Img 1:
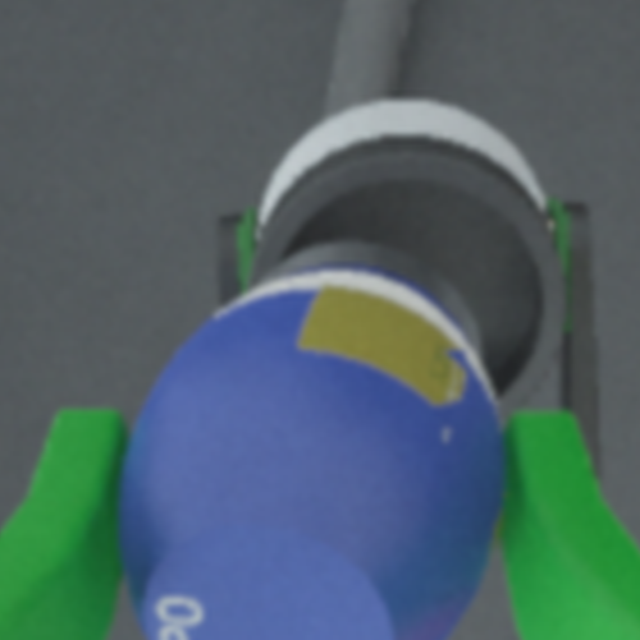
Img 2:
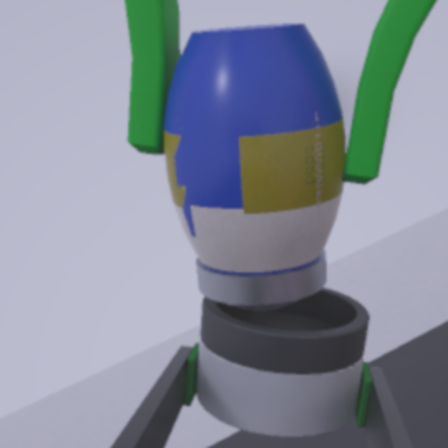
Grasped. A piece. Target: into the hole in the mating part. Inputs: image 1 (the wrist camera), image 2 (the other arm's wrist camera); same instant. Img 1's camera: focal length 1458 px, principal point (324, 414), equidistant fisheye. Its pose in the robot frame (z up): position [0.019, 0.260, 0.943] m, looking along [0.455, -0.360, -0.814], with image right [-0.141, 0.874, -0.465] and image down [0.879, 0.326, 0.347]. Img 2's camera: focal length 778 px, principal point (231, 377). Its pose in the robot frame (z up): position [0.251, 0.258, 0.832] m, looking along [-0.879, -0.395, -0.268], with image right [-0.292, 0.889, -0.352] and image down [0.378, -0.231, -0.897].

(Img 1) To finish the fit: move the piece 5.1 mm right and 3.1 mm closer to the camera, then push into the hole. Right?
Not yet. Swing the piece's tail end 8.2° right and 2.1° closer to the camera, pivoting on its tip. Then make that move, and guide it straight in.
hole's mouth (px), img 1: (407, 310)
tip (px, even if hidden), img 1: (365, 339)
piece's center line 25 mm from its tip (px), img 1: (329, 446)
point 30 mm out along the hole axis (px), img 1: (413, 428)
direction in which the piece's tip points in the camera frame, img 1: [0.17, -0.48, 0.86]
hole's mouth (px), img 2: (286, 305)
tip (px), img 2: (263, 301)
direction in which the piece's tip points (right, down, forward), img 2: [0.07, 0.90, 0.43]
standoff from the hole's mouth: 1.2 mm
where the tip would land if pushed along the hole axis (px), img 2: (262, 307)
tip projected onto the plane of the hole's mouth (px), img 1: (365, 335)
